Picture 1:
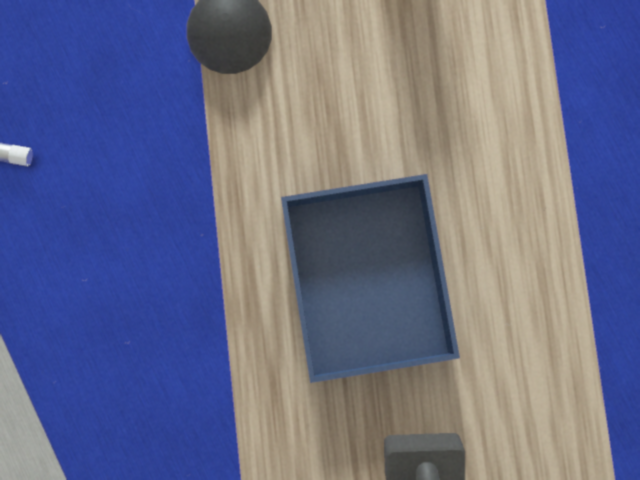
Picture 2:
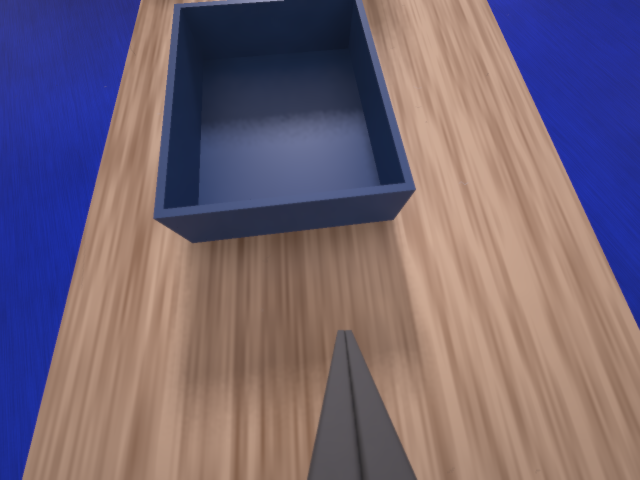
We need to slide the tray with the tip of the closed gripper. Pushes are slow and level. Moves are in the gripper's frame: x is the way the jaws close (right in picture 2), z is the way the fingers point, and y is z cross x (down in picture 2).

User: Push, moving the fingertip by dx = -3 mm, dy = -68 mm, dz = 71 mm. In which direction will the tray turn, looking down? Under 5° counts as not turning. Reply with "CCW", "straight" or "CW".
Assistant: CCW

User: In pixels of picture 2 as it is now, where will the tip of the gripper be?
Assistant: (332, 136)

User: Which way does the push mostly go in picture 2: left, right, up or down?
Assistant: up

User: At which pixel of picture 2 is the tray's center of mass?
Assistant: (282, 117)

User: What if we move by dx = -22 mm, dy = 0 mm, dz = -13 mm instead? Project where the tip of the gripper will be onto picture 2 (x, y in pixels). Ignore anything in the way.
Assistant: (281, 371)

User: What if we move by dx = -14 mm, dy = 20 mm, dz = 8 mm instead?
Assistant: (309, 357)

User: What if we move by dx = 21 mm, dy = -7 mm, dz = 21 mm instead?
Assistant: (386, 292)
